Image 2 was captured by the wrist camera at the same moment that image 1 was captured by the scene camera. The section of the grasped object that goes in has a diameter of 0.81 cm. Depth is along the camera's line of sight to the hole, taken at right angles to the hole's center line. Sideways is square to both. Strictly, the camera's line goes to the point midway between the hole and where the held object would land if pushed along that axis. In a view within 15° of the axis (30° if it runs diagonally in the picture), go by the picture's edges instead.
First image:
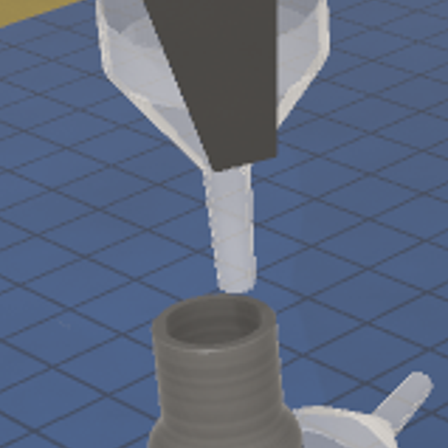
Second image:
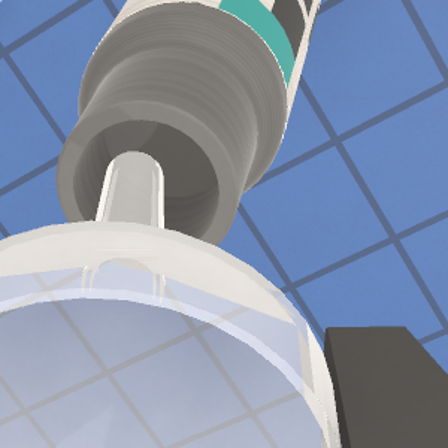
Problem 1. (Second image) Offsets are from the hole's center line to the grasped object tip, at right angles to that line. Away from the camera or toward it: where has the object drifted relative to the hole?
Toward it

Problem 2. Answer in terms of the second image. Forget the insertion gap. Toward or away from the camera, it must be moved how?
Away from the camera

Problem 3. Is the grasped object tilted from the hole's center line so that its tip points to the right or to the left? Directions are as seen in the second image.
Left

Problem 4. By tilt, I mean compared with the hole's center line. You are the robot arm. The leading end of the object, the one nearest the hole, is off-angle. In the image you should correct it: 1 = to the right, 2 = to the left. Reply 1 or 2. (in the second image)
1
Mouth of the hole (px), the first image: [213, 321]
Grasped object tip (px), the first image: [236, 282]
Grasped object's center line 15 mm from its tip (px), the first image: [230, 211]
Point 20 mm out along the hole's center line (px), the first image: [203, 218]
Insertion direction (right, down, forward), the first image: [0.05, 0.91, 0.42]
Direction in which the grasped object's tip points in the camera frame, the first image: [0.03, 0.83, 0.55]
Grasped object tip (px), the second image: [134, 178]
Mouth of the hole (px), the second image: [145, 190]
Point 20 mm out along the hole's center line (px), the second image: [109, 270]
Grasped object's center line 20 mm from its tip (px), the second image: [125, 265]
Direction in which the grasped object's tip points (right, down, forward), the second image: [0.06, -0.57, 0.82]
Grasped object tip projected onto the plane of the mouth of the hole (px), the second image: [146, 153]
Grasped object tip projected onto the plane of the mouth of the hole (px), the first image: [240, 317]

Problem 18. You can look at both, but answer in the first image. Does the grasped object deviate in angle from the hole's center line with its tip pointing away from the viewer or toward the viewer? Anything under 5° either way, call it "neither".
Away

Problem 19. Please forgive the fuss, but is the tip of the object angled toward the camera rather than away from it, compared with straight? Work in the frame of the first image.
No

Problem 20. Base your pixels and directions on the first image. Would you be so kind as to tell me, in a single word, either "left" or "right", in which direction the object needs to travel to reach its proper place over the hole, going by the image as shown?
left

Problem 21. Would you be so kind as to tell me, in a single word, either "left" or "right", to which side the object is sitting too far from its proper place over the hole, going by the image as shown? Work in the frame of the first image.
right
